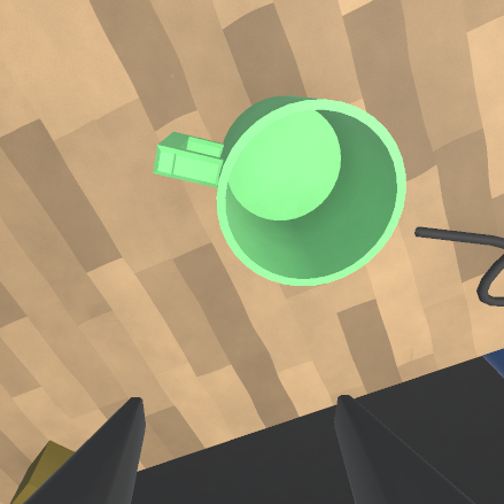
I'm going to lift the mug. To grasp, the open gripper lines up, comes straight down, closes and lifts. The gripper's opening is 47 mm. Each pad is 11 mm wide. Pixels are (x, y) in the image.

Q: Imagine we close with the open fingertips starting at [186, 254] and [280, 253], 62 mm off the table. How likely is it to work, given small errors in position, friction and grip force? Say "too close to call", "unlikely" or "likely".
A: unlikely
